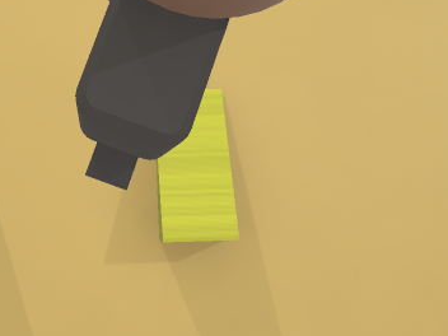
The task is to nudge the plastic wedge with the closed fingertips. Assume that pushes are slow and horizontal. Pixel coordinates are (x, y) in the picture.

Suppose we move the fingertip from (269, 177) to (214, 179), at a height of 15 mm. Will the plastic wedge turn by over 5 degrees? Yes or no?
No
